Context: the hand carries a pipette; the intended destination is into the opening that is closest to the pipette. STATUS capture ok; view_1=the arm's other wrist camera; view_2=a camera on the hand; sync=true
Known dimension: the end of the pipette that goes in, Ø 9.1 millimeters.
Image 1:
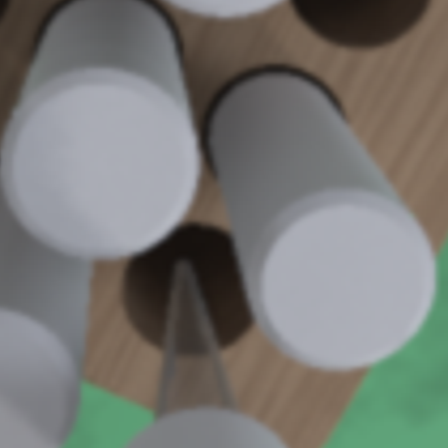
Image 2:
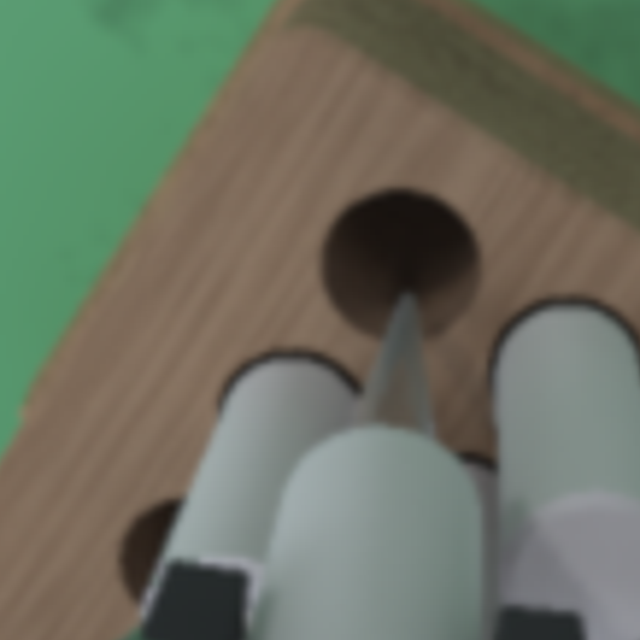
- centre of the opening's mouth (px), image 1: (192, 291)
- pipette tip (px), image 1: (182, 268)
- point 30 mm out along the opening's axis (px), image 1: (206, 394)
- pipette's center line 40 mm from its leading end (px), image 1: (196, 412)
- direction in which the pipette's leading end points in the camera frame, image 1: [0.02, -0.47, 0.88]
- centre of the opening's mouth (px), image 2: (400, 266)
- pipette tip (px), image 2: (408, 302)
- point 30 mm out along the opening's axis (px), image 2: (384, 358)
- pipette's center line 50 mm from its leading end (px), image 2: (384, 491)
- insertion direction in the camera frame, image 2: [0.04, -0.10, 0.99]
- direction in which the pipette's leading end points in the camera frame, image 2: [0.03, -0.10, 0.99]
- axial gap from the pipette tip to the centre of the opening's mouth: 1.6 mm
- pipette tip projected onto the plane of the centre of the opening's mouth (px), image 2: (408, 298)
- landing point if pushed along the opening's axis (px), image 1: (182, 264)
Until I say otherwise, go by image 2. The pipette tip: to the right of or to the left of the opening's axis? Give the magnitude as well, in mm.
right, 1.3 mm
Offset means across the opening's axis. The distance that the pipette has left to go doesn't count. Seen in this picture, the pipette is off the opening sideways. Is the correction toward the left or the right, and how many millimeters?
Toward the left, 1.3 mm
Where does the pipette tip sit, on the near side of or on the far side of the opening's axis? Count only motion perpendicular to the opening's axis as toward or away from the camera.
far side
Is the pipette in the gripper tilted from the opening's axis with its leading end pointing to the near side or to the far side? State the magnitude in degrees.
0°
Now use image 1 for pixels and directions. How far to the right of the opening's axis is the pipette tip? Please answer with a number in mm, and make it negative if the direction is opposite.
-0.8
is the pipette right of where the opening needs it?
no
